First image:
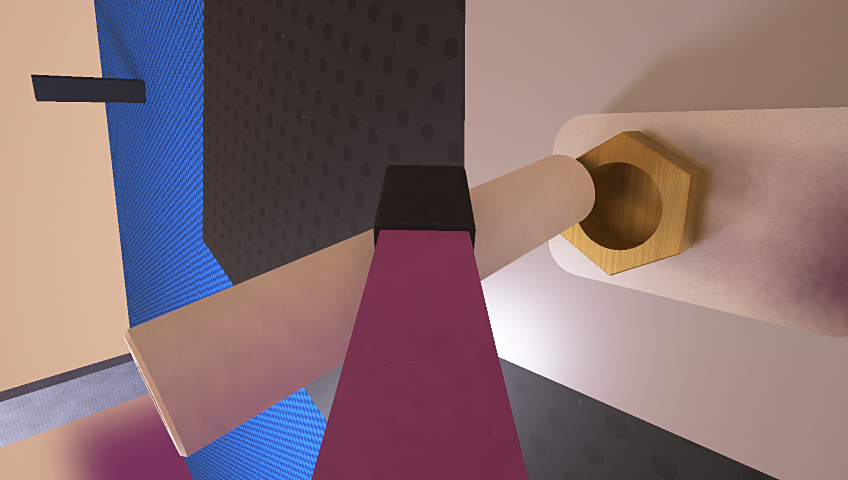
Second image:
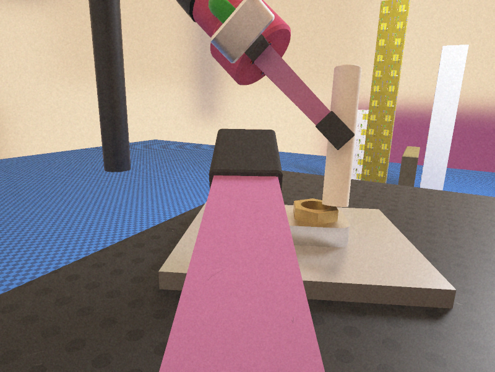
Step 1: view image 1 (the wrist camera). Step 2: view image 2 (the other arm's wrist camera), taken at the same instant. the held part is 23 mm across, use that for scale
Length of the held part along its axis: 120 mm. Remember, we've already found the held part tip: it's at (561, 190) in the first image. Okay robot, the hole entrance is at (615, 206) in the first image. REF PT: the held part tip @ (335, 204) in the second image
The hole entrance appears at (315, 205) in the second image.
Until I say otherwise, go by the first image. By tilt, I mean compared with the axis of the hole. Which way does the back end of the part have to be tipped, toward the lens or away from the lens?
Toward the lens
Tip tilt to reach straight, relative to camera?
5° away from the camera.
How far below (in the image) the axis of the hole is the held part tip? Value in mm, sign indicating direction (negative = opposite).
-9.0
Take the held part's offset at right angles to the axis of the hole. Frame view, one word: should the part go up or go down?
down
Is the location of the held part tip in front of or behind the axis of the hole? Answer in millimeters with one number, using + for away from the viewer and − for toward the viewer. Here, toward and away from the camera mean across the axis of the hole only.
14.8
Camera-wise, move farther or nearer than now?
Nearer
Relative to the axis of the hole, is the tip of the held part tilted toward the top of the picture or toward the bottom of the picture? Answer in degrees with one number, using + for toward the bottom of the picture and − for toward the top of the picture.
-9
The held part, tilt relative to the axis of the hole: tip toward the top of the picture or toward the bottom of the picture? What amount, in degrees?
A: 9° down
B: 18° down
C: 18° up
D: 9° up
D
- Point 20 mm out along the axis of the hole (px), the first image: (582, 217)
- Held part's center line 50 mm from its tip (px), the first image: (451, 245)
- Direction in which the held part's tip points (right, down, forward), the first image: [0.73, -0.35, 0.58]
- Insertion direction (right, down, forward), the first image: [0.72, -0.19, 0.66]
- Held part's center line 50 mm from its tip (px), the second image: (340, 148)
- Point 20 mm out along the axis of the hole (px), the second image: (316, 183)
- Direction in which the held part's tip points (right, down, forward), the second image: [-0.07, 0.99, 0.08]
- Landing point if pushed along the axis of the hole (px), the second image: (334, 207)
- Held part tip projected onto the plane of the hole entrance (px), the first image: (565, 189)
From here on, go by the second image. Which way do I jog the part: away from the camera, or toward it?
away
